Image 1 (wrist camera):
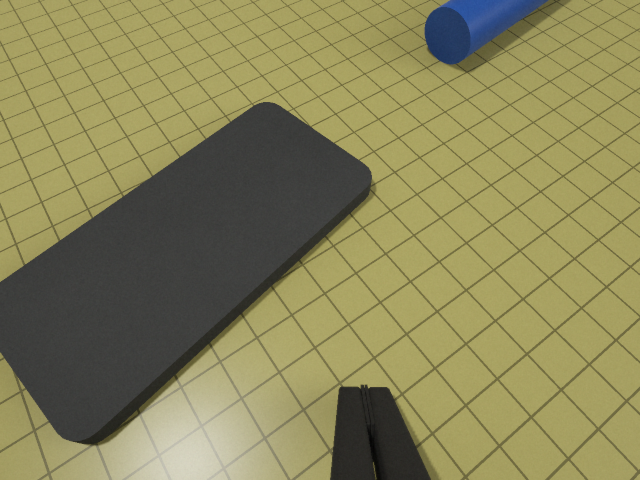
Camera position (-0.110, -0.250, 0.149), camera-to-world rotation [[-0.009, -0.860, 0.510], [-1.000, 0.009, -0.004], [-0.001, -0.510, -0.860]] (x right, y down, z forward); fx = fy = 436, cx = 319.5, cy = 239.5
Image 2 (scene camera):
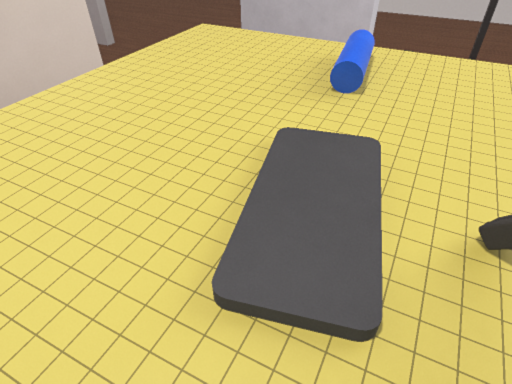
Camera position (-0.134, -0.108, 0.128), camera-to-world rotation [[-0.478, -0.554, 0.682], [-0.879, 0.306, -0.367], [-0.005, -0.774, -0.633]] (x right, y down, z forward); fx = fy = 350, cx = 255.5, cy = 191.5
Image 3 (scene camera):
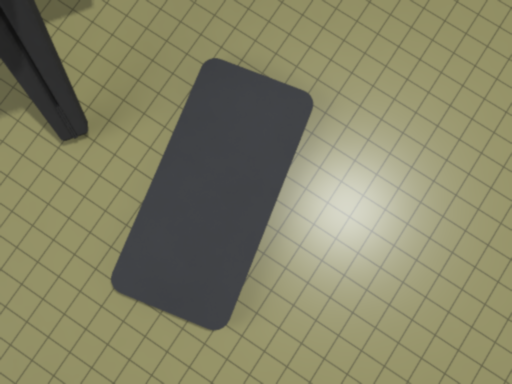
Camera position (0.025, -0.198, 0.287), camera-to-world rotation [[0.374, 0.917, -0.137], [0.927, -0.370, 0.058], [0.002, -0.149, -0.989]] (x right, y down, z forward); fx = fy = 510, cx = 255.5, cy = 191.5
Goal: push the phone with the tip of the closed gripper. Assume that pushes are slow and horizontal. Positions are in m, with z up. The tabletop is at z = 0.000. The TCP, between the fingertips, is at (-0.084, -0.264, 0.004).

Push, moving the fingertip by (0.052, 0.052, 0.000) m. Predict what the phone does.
It slides along with almost no turn.

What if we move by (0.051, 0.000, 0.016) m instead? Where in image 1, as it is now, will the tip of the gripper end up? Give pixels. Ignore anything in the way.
(358, 238)
